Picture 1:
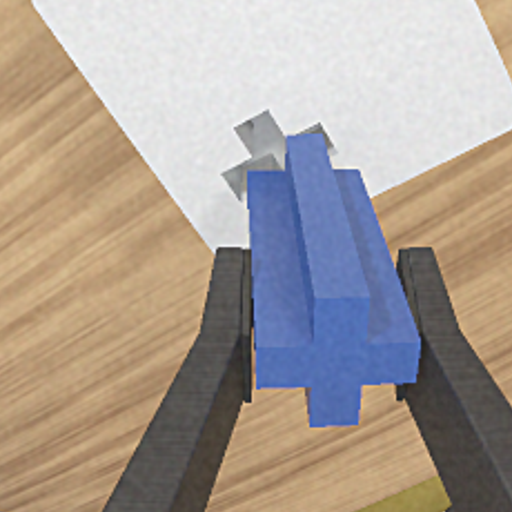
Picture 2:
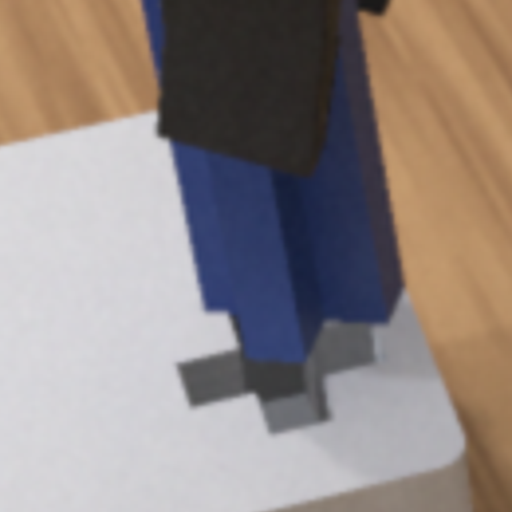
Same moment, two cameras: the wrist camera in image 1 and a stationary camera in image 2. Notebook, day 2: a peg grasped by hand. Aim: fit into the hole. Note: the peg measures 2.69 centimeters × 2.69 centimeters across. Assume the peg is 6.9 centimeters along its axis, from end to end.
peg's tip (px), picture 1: (302, 186)
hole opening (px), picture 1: (279, 163)
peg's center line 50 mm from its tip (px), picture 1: (325, 301)
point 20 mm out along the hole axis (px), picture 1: (280, 204)
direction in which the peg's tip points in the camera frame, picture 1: [-0.04, -0.48, 0.88]
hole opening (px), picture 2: (281, 362)
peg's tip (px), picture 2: (304, 299)
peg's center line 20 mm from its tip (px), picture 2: (283, 186)
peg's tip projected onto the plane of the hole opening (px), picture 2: (309, 337)
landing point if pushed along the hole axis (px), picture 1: (301, 172)

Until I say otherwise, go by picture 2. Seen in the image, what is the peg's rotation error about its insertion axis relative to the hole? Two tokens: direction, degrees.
clockwise 30

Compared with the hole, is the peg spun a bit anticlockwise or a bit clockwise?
clockwise

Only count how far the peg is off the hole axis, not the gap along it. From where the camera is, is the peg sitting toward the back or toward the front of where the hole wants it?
back

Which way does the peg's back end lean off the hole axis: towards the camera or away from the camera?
away

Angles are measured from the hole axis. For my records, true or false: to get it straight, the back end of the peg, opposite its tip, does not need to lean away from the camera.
True
